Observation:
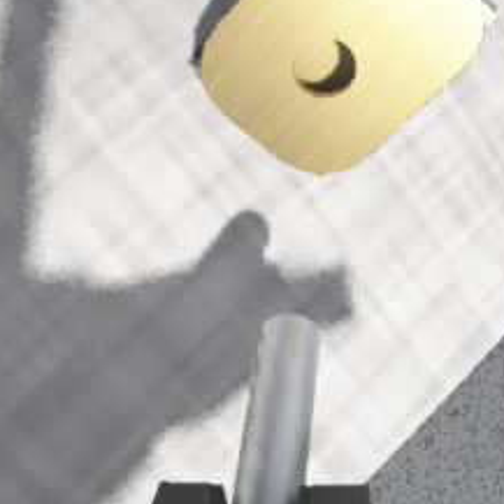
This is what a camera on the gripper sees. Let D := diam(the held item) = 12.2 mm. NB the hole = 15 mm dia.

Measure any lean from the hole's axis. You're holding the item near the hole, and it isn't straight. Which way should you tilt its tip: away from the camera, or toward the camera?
away
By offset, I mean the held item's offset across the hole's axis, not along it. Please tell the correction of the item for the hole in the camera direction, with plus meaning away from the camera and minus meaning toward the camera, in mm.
-42 mm
